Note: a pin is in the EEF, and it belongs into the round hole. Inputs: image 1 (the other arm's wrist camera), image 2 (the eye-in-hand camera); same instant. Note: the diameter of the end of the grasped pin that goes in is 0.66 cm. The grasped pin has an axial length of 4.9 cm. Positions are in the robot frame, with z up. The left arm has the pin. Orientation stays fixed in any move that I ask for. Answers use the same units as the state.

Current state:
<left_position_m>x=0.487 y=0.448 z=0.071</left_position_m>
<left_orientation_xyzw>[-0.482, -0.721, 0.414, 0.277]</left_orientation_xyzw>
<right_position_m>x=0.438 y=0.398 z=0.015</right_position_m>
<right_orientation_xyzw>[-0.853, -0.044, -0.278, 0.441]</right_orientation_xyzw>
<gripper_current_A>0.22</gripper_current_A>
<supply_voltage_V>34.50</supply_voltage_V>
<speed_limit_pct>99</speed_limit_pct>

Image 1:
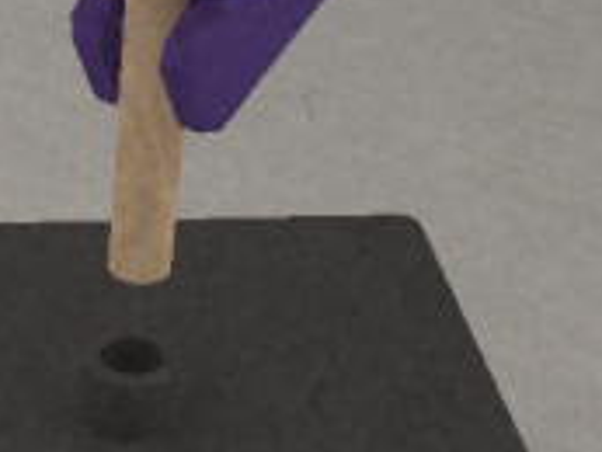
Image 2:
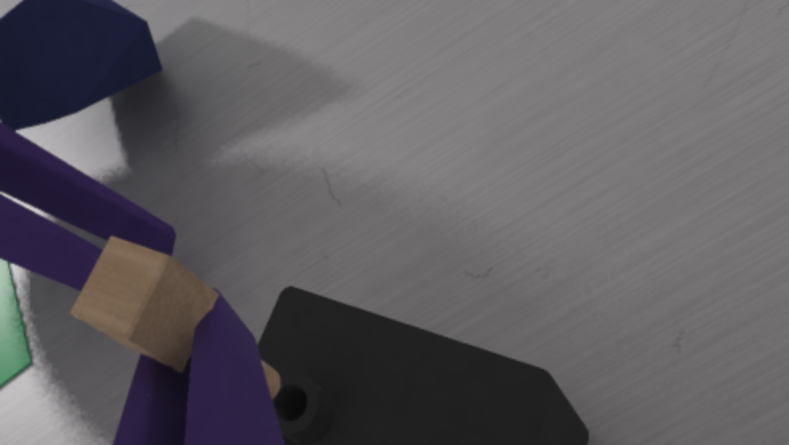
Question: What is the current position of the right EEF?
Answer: x=0.438 y=0.398 z=0.015
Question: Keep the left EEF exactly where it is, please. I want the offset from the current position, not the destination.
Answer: x=0.000 y=0.000 z=0.000
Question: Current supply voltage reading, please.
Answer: 34.50 V
